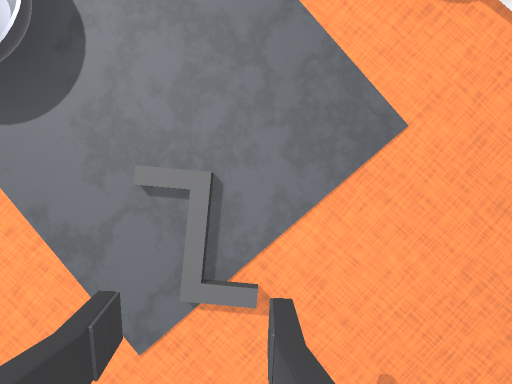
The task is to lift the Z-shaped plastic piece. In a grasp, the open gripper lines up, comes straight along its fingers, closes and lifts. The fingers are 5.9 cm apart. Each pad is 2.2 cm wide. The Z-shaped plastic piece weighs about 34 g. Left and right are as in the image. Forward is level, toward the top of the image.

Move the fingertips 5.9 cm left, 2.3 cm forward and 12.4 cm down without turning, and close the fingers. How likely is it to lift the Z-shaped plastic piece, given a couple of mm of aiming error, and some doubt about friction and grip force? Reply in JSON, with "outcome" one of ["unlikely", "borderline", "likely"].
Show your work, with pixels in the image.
Open fingertips: (111, 229) and (187, 232)
Their height above the table: 0.5 cm
Way in: a finger hits the Z-shaped plastic piece at (186, 252).
Answer: {"outcome": "unlikely"}

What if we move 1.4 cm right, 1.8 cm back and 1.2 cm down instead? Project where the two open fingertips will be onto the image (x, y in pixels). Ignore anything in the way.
(165, 347) and (301, 353)

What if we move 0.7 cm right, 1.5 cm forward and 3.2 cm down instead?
(161, 262) and (280, 267)
